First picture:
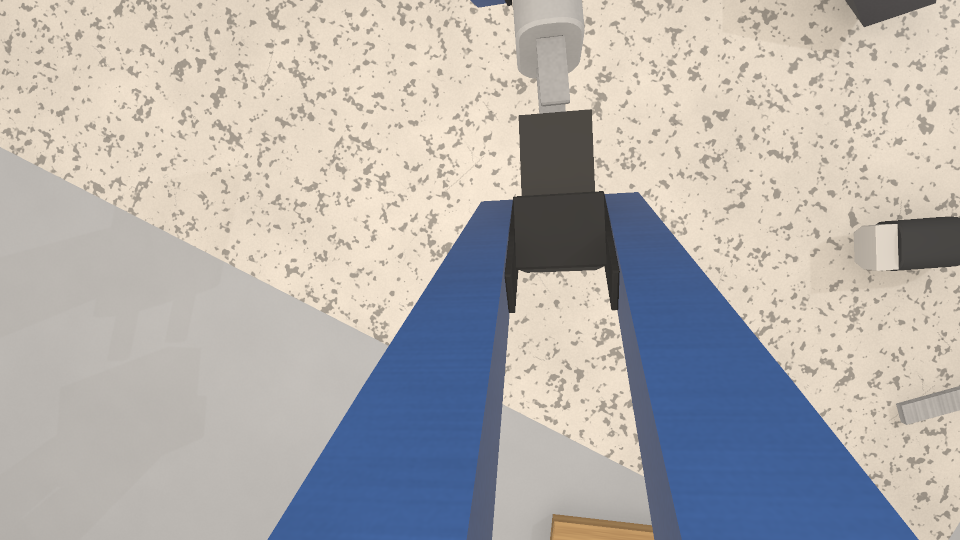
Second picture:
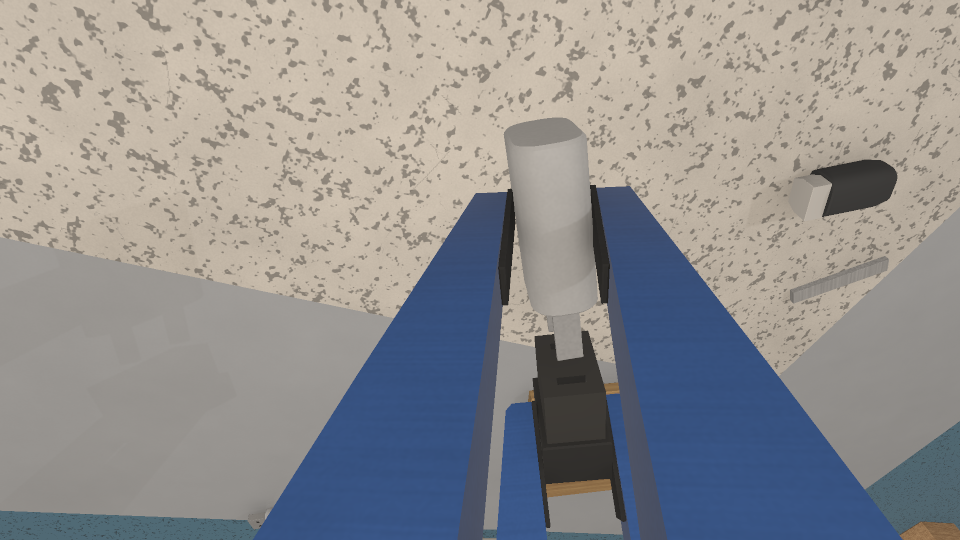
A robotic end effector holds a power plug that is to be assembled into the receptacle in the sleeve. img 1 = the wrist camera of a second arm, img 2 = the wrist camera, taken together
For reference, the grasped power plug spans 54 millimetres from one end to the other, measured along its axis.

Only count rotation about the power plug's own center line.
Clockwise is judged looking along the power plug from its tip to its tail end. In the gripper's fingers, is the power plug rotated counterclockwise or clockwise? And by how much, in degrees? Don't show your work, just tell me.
Clockwise, 9 deg

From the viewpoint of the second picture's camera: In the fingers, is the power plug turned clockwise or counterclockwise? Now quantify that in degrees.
Counterclockwise, 9 deg

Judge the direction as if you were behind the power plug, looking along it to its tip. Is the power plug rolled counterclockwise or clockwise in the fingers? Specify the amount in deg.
Counterclockwise, 9 deg

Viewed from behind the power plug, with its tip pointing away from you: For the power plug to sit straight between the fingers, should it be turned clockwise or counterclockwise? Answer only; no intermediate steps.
Clockwise
